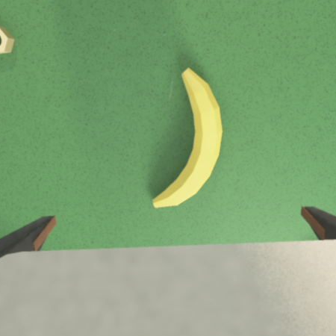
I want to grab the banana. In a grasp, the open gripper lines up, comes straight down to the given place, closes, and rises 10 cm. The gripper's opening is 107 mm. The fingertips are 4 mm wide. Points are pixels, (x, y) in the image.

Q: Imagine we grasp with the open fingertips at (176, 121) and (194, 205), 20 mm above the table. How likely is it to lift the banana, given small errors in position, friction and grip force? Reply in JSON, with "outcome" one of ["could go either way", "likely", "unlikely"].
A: {"outcome": "unlikely"}
